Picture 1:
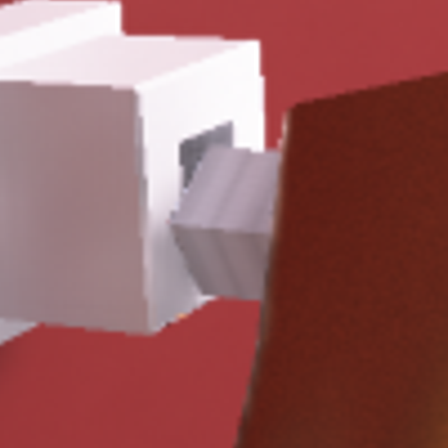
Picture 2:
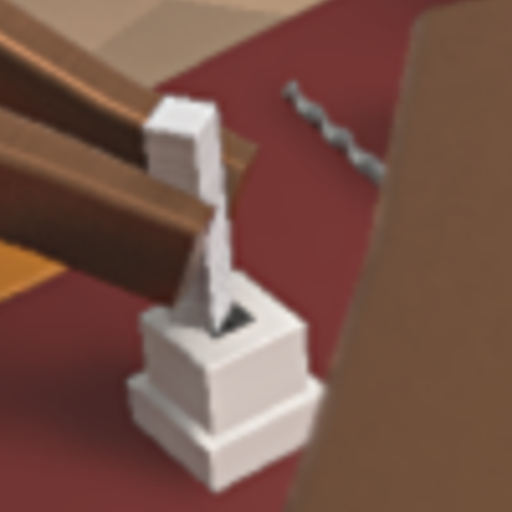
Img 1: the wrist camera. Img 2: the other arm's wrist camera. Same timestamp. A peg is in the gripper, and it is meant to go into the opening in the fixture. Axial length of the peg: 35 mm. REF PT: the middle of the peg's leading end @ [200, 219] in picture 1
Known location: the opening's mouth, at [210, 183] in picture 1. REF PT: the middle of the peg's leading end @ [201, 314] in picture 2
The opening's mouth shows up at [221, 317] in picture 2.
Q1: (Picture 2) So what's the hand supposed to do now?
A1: Swing the peg's rear end 2 degrees away from the camera, pivoting on its tip. Twist it 33 degrees clockwise, as seen from its rear end. Shift the peg 2.8 mm right and 0.8 mm towards the camera. Then slide it straight in.
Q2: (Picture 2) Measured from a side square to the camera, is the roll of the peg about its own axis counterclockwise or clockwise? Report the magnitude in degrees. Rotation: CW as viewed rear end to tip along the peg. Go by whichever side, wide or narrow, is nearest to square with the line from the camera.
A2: Hard to tell from this view: somewhere between 36 degrees clockwise and 3 degrees counterclockwise. A closer look or another angle would help.
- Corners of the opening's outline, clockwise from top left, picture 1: [178, 142], [233, 118], [239, 221], [186, 249]
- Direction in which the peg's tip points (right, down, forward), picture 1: [-0.93, -0.09, 0.36]
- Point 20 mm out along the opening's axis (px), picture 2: [211, 202]
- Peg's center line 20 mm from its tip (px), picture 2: [189, 202]
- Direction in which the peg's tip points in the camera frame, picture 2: [-0.06, 0.76, 0.65]
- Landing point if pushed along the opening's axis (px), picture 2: [201, 316]
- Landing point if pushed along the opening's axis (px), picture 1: [196, 219]
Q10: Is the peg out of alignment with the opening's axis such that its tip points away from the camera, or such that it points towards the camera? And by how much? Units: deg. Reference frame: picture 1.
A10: 2 degrees towards
